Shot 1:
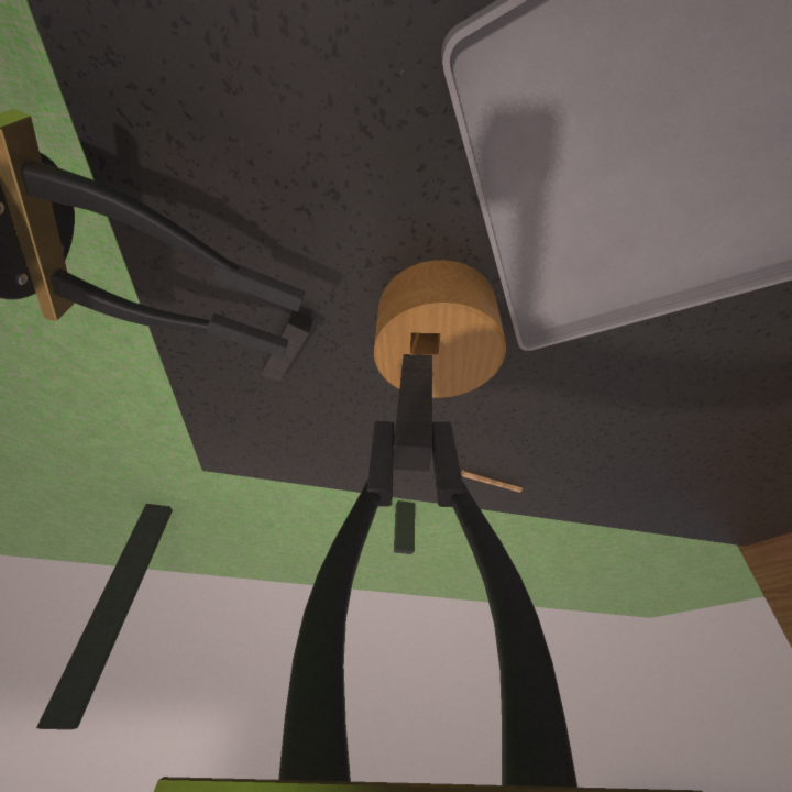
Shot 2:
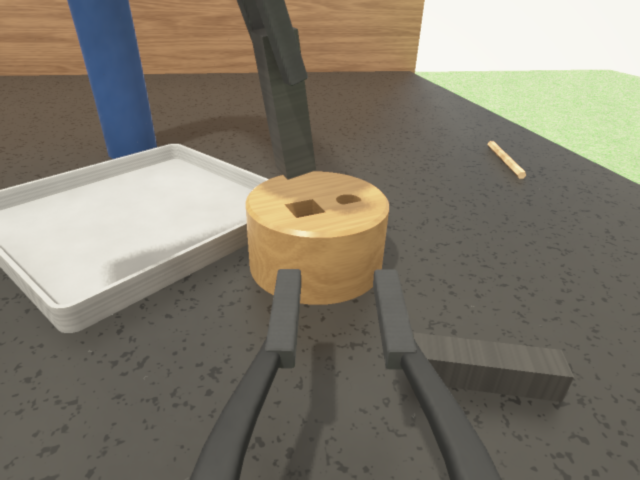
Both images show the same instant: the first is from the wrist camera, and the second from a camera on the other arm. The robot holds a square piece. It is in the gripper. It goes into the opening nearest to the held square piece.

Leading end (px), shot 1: [417, 366]
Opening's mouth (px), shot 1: [424, 344]
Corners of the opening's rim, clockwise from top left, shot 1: [410, 332], [440, 333], [438, 354], [410, 354]
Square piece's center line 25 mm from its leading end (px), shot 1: [415, 397]
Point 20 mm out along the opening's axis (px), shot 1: [425, 369]
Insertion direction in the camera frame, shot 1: [0.04, -0.78, 0.63]
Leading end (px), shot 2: [295, 169]
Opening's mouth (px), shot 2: [304, 208]
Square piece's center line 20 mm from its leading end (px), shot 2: [289, 130]
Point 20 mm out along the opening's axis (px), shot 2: [305, 172]
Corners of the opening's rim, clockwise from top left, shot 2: [284, 204], [312, 199], [326, 212], [296, 218]
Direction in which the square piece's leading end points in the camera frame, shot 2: [0.11, 0.79, 0.60]
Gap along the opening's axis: 24.9 mm
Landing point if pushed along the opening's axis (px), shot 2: [296, 214]
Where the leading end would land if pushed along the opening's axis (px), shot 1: [417, 334]

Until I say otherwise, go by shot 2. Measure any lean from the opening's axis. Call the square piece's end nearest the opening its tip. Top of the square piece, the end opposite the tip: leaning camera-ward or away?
Camera-ward

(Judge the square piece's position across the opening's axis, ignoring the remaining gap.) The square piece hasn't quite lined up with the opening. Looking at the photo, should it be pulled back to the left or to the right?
It should be pulled back to the right.

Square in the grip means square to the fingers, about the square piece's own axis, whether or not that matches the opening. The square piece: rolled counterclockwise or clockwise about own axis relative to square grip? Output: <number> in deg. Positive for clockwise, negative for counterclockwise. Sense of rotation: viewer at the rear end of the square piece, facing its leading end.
1

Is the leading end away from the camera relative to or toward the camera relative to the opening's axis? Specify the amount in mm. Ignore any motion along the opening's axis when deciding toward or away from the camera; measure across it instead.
7.1 mm toward

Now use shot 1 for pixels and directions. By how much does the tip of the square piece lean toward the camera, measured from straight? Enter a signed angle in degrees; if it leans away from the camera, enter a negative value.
-10°

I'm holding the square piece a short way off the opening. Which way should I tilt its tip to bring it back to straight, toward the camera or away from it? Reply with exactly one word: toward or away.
toward
